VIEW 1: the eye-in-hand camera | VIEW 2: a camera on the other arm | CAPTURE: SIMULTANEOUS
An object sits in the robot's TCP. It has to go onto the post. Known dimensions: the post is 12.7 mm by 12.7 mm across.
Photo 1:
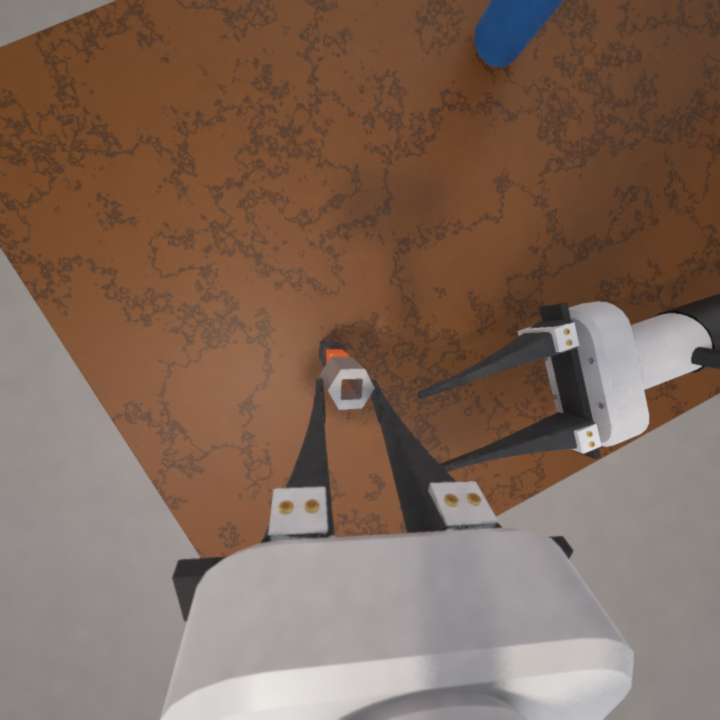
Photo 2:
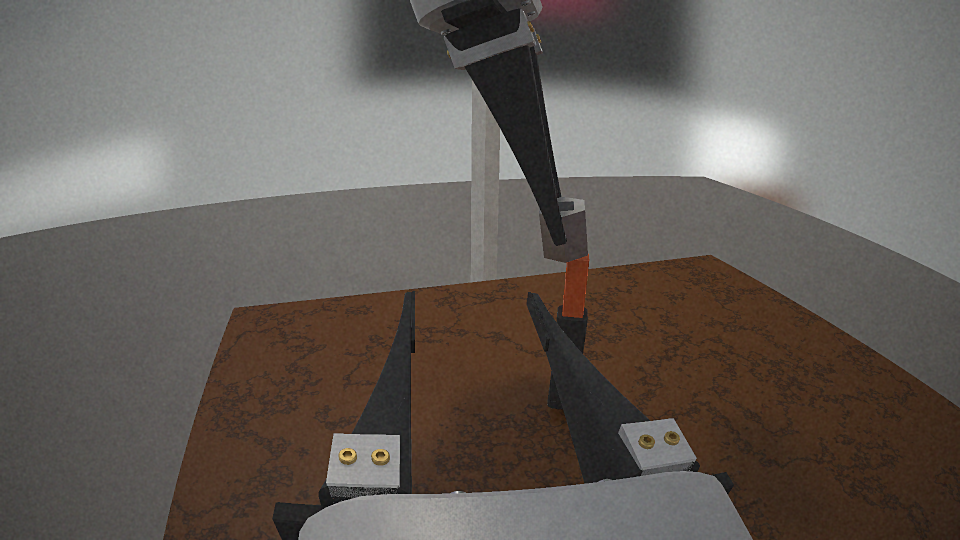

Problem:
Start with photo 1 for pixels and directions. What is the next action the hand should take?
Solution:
Tilt the object's back end 8° left and 9° up in the image, pivoting on its leading end. Shift the object 7.3 mm up in the image. Then push it straight on.
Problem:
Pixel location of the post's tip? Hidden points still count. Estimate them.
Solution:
(339, 363)
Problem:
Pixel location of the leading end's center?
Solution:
(340, 375)
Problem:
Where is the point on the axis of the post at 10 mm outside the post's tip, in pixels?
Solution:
(340, 365)
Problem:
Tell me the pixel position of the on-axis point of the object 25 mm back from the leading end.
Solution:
(350, 387)
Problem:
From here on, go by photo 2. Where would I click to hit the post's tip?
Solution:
(578, 256)
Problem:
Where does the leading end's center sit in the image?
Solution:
(566, 250)
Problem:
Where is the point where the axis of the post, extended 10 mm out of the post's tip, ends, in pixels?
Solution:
(579, 240)
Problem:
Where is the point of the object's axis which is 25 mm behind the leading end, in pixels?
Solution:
(562, 211)
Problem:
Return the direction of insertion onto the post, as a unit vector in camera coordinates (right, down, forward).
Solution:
[-0.01, 0.92, 0.38]
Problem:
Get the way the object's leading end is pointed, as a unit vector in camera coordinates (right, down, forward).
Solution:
[0.16, 0.86, 0.49]
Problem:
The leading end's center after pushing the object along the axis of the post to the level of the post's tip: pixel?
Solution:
(565, 255)
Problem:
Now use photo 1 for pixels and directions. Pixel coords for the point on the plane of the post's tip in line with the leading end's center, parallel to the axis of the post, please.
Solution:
(339, 374)
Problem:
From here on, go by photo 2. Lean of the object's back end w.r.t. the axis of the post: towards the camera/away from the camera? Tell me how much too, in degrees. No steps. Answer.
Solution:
towards, 9°
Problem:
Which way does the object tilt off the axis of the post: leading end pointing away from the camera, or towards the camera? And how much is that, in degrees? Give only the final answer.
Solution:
away, 9°
